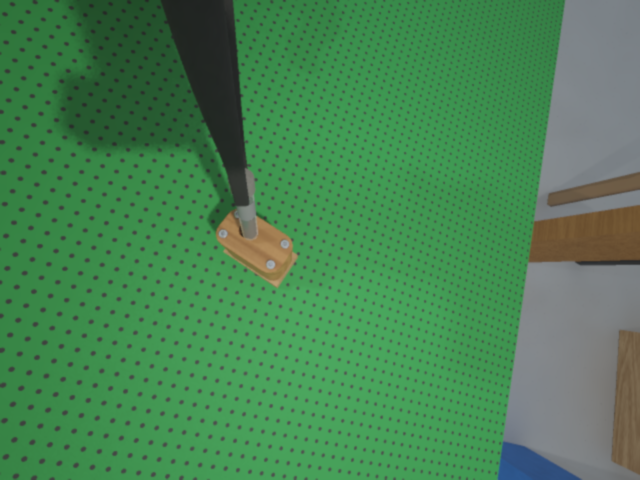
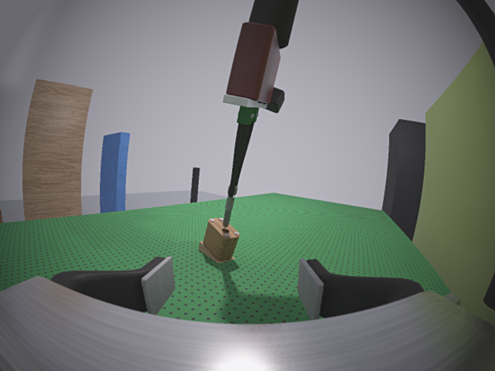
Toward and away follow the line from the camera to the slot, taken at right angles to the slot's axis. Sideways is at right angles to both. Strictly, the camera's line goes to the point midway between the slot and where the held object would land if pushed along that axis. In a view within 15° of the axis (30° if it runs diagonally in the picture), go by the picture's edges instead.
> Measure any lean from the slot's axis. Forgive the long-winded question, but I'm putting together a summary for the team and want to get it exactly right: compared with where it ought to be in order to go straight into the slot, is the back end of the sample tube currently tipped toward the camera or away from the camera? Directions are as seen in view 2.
Toward
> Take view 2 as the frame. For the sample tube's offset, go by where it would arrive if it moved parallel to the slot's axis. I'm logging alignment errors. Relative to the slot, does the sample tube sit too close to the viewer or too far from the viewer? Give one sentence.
It sits too far from the viewer.
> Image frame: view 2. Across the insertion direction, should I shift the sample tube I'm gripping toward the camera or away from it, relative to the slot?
I should shift it toward the camera.
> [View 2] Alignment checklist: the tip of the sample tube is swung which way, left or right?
right
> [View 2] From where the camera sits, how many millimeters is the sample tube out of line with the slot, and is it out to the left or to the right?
2 mm, to the left
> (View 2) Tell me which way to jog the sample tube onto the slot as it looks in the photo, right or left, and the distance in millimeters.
Right, 2 millimeters
